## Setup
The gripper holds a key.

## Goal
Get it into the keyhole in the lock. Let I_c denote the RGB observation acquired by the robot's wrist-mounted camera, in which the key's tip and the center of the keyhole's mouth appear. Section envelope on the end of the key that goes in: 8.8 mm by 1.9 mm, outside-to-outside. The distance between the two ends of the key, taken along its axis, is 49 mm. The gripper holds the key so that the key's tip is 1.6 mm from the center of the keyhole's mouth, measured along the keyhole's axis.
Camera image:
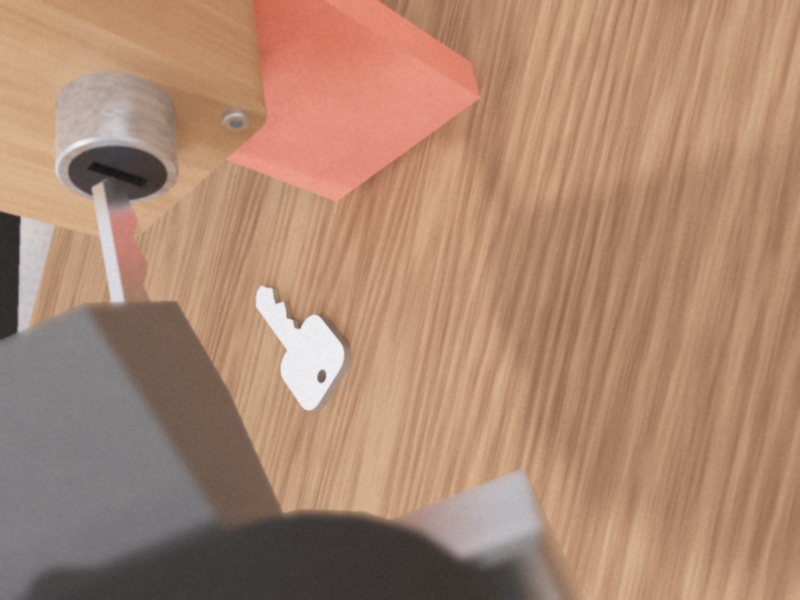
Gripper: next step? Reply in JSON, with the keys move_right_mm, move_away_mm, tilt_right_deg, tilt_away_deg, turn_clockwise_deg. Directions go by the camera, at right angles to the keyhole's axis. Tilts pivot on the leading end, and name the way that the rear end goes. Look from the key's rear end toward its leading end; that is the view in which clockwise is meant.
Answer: {"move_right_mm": 1.0, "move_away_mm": -0.1, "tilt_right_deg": -7, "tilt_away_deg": 4, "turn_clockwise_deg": -27}
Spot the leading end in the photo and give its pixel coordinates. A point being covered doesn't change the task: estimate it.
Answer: (112, 183)
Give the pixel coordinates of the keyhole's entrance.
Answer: (118, 174)
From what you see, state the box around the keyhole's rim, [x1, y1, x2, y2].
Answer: [86, 161, 149, 186]
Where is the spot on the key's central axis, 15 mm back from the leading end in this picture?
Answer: (127, 262)
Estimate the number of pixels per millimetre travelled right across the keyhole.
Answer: 6.7
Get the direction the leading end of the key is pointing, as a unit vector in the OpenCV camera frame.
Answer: [-0.30, -0.86, 0.42]
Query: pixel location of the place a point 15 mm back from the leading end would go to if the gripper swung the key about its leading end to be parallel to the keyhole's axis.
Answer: (114, 266)
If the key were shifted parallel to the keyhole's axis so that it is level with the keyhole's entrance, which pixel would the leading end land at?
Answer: (112, 174)
